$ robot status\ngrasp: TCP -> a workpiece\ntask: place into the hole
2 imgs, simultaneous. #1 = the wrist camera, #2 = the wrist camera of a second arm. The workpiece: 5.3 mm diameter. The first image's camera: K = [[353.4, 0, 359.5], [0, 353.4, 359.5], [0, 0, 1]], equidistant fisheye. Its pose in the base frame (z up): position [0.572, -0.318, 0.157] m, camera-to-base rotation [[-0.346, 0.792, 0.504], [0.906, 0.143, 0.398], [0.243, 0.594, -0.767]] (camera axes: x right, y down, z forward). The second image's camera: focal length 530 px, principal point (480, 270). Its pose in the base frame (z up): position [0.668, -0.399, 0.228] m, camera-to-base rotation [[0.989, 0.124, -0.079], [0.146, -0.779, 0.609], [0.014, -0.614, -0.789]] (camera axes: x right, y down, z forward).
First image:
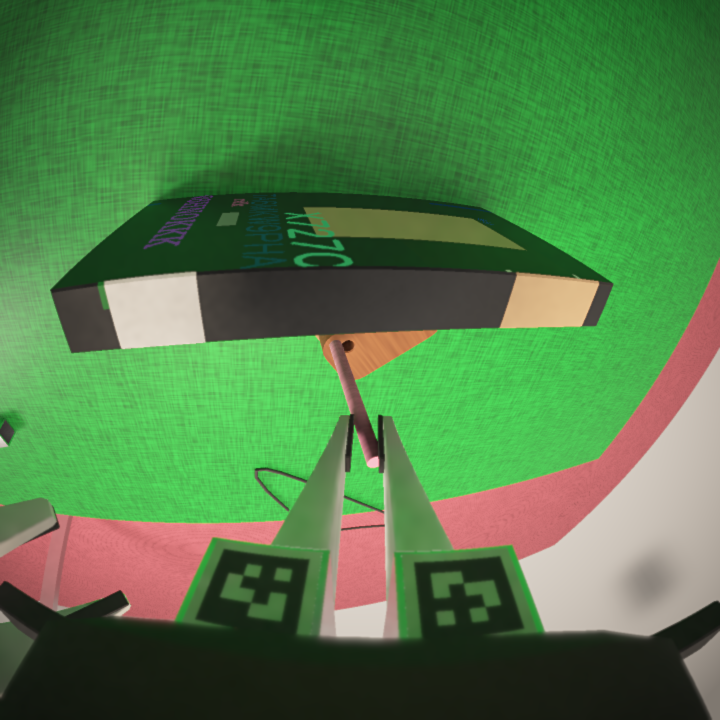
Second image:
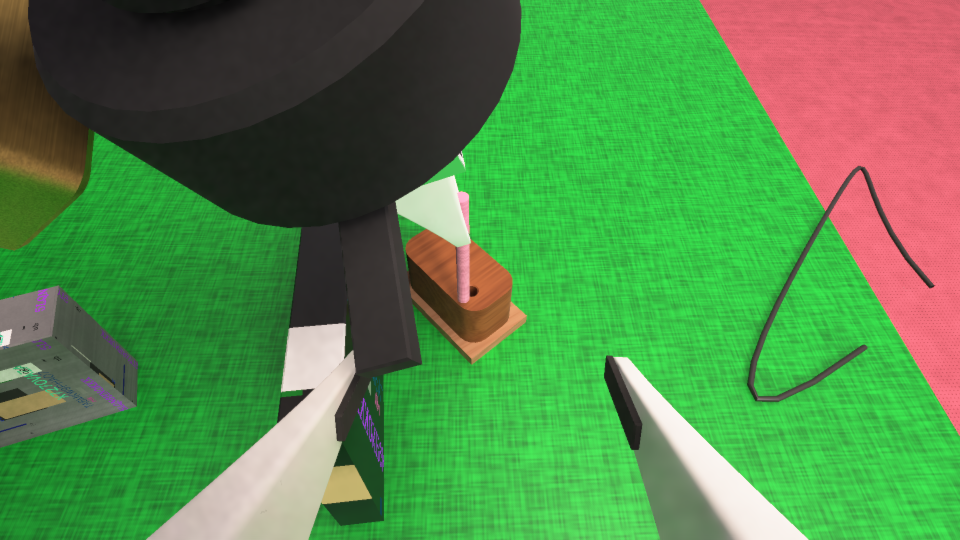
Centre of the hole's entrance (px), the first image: (348, 346)
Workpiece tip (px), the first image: (335, 345)
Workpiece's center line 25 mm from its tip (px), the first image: (348, 383)
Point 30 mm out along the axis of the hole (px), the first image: (365, 391)
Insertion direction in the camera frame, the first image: [-0.24, -0.59, 0.77]
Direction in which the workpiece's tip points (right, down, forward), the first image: [-0.24, -0.59, 0.77]
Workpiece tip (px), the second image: (463, 298)
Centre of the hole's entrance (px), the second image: (471, 290)
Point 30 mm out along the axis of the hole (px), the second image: (471, 247)
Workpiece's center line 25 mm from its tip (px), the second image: (462, 262)
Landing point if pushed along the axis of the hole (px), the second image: (463, 303)
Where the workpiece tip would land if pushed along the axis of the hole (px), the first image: (333, 339)
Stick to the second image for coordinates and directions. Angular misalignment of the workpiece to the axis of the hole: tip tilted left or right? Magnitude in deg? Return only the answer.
0°
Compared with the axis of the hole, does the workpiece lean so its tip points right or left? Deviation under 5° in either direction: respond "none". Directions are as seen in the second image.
none
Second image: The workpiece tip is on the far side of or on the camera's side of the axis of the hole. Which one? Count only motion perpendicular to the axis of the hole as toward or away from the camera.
Camera's side
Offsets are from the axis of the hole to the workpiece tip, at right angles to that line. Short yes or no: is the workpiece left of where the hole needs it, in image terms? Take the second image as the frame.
Yes
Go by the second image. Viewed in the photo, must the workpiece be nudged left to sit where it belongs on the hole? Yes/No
No
